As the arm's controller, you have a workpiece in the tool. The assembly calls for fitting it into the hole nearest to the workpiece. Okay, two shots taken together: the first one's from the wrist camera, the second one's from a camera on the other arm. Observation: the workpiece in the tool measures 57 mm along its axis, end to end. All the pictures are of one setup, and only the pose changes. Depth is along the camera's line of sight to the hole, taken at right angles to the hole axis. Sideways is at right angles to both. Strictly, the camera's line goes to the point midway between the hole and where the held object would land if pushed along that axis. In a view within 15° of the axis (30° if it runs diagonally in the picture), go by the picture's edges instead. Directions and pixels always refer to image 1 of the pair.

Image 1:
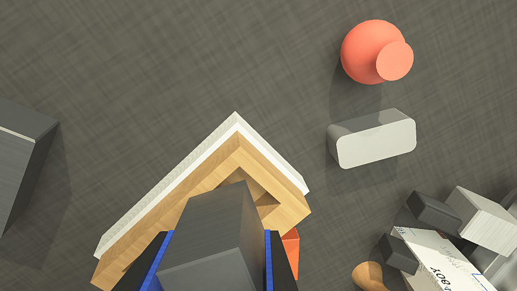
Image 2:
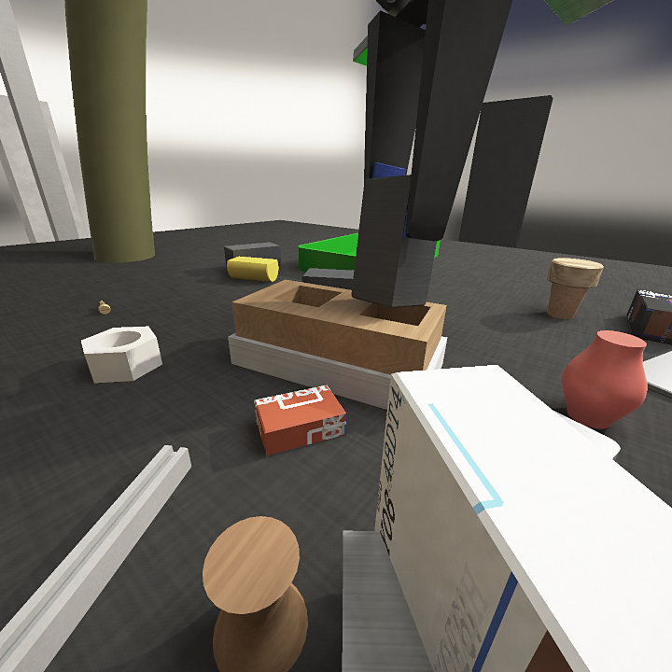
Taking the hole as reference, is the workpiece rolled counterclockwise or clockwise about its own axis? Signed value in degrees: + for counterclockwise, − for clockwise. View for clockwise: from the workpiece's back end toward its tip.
-24
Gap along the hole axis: 3.2 mm

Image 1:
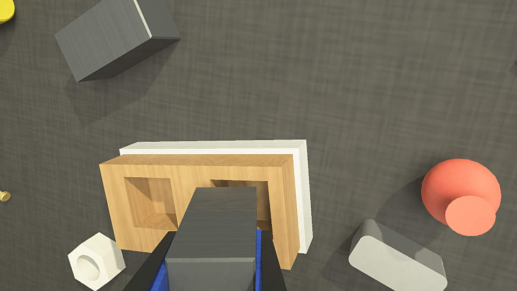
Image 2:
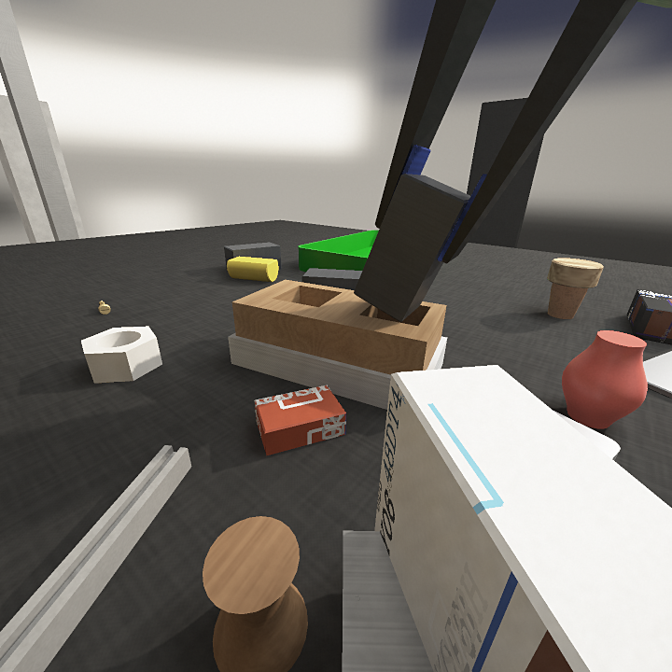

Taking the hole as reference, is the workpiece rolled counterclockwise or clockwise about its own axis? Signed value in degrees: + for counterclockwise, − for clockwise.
-5
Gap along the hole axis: 4.5 mm

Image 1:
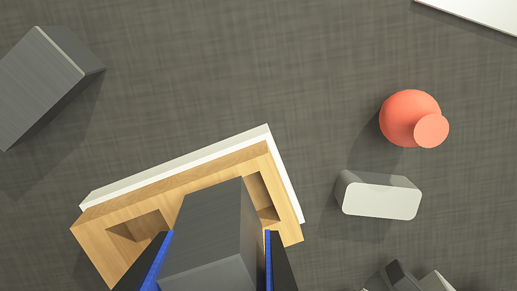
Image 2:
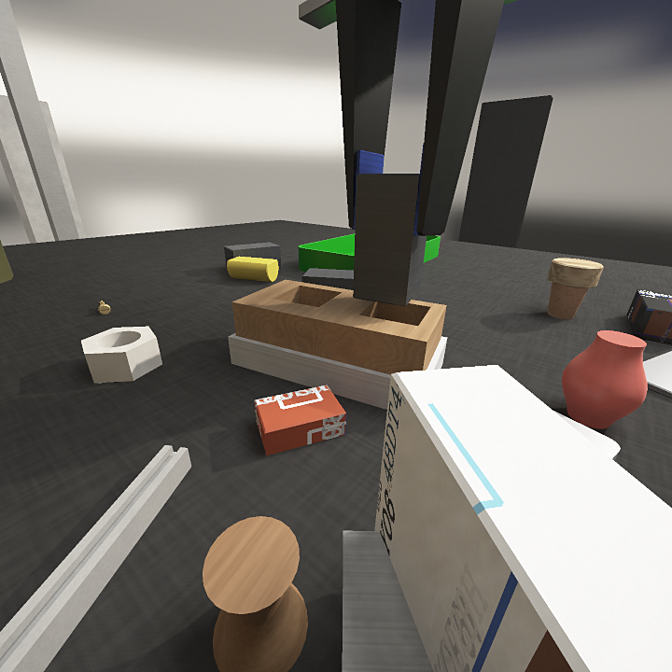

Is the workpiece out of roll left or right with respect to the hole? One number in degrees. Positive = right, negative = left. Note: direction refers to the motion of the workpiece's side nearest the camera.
1
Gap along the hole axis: 5.7 mm

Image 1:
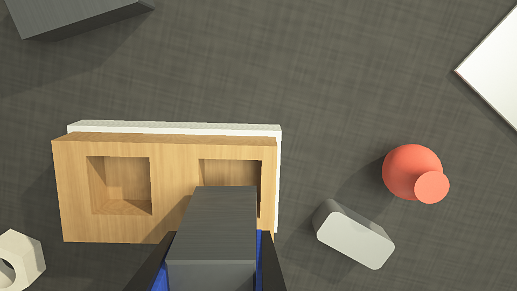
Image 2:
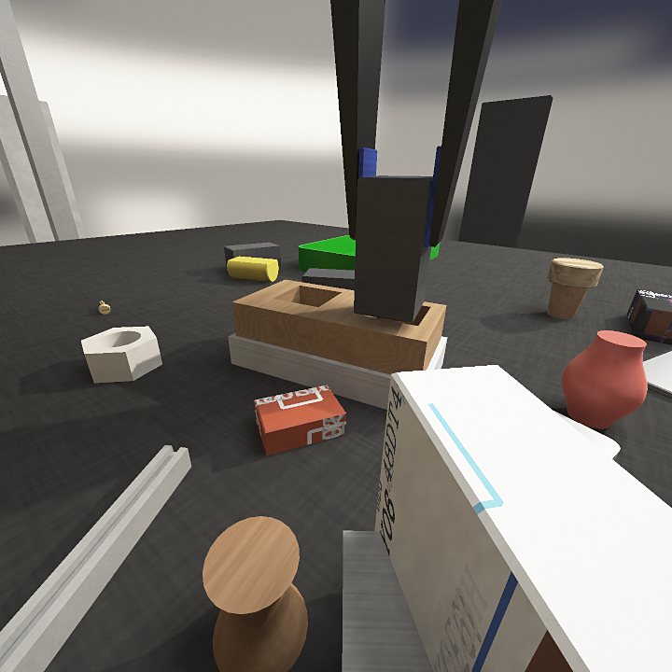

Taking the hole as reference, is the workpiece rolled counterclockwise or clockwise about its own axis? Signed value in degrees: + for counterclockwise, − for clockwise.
2
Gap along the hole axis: 4.4 mm
